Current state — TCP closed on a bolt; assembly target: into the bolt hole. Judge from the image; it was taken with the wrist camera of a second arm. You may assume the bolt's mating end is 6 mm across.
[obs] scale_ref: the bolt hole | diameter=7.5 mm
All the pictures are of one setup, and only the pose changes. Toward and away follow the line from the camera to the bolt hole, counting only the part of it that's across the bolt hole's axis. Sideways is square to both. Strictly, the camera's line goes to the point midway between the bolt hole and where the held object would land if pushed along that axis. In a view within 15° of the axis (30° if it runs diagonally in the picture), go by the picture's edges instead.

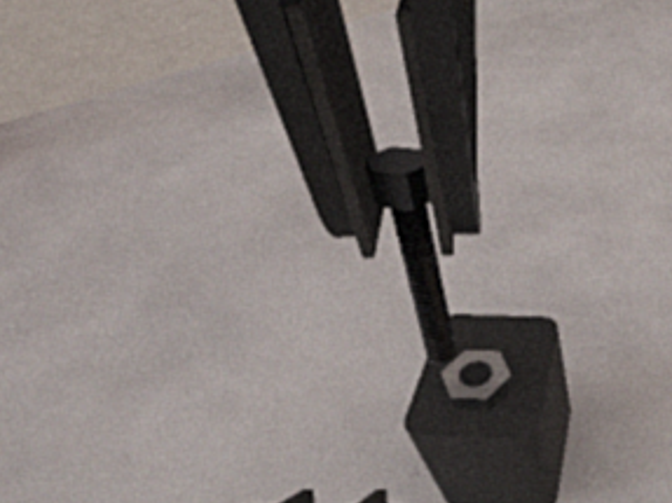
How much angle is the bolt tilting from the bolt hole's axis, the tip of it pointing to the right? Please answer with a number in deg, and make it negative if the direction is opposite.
-7
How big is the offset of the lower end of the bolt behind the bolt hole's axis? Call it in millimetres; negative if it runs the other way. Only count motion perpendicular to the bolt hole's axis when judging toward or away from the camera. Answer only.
0
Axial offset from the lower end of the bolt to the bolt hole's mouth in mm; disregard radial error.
8 mm

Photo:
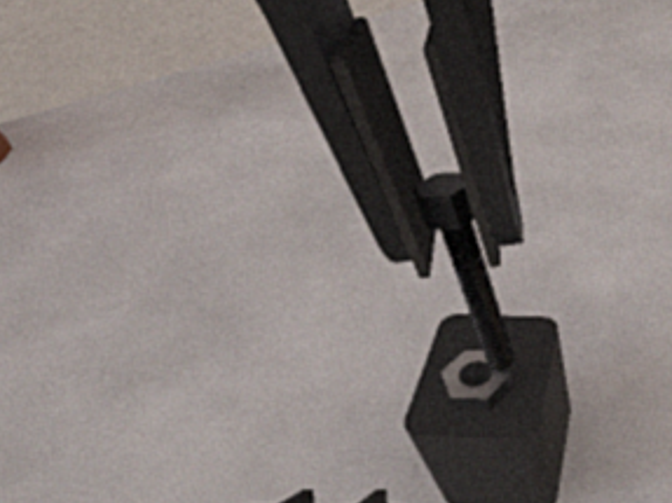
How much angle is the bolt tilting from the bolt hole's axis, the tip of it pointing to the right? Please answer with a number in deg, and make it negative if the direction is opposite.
2
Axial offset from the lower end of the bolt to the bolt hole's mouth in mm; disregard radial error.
2 mm

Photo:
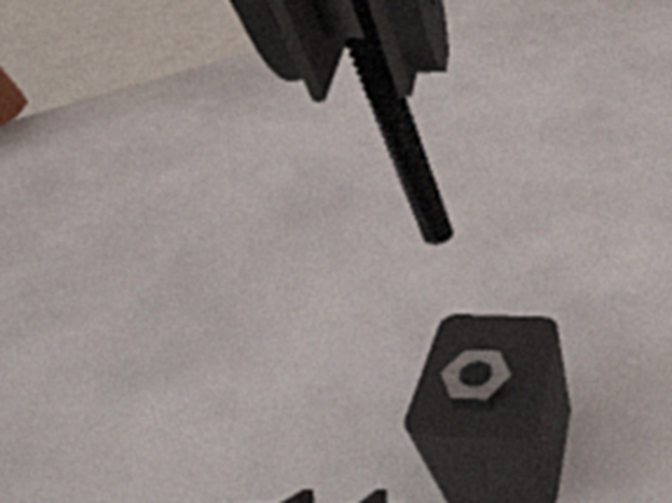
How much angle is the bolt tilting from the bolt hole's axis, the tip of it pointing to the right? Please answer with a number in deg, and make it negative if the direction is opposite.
2
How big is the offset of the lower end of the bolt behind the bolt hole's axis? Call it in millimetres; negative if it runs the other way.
10
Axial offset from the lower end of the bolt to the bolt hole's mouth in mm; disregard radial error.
28 mm

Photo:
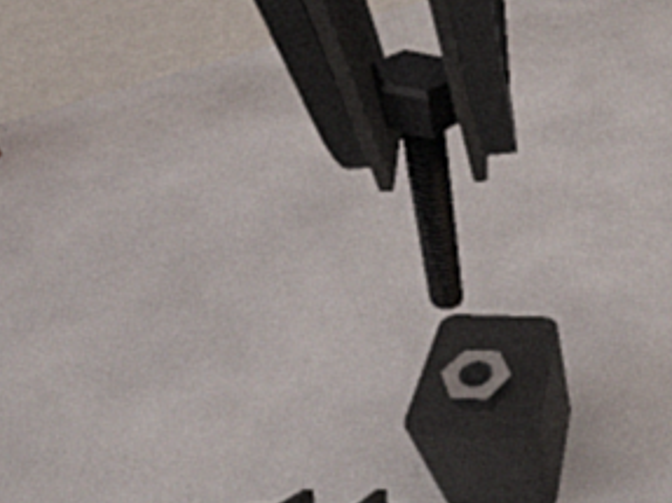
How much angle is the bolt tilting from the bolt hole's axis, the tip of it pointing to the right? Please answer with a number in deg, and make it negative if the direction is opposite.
-8
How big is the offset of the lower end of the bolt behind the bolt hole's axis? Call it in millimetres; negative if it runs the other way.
-4
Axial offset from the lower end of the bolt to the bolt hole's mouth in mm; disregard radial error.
25 mm

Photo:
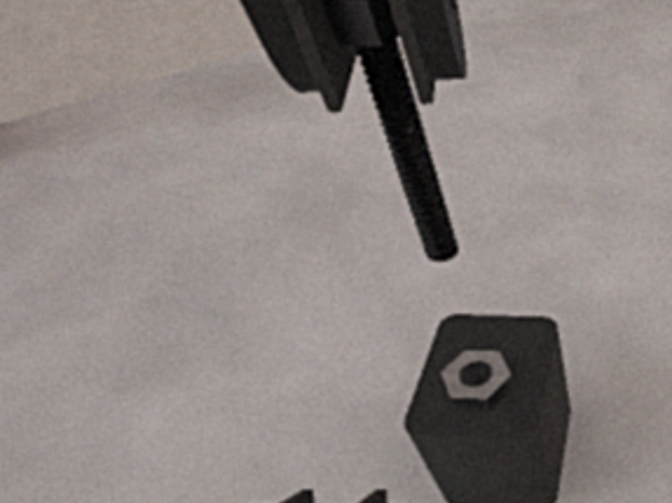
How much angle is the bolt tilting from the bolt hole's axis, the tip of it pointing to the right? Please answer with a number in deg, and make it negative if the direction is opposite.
-1
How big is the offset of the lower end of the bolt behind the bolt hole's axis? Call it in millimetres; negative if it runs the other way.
2
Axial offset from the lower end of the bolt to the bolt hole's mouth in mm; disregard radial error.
30 mm

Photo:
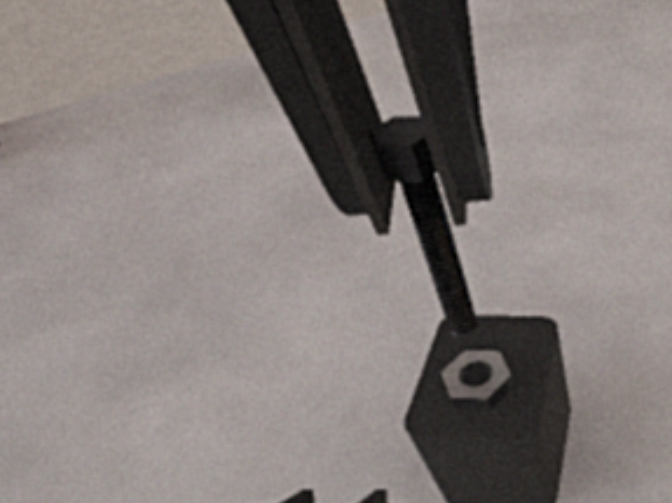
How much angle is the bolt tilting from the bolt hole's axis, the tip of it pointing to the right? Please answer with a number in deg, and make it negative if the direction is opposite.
-1
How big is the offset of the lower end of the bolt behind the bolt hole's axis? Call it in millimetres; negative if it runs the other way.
2
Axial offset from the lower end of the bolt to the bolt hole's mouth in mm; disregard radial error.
12 mm
